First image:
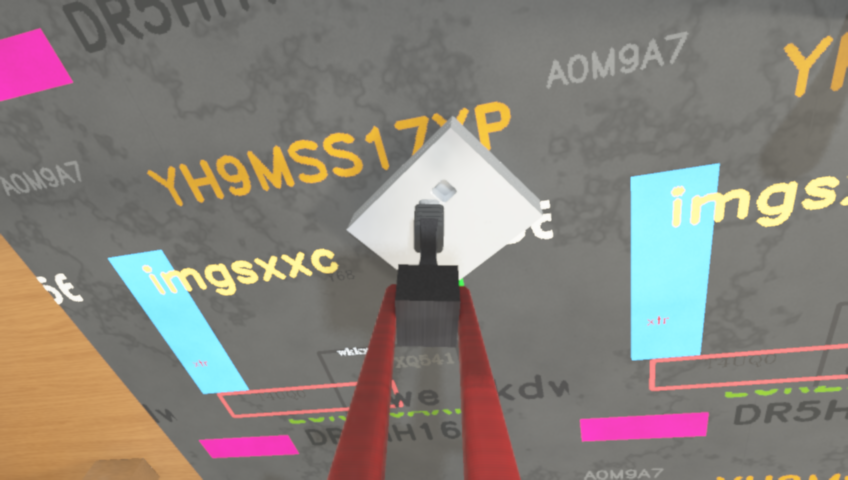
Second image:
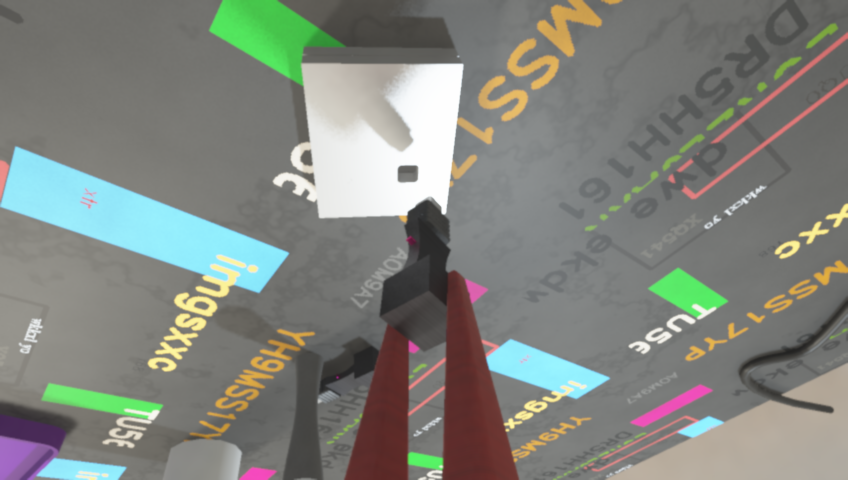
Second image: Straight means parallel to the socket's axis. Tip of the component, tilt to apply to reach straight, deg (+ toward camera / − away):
4.0°

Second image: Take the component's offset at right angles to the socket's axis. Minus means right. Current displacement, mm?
-5 mm

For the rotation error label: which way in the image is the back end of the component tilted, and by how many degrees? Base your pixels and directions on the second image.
Left, 8.0°

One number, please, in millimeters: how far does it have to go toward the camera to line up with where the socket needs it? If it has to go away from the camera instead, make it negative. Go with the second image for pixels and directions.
+1 mm
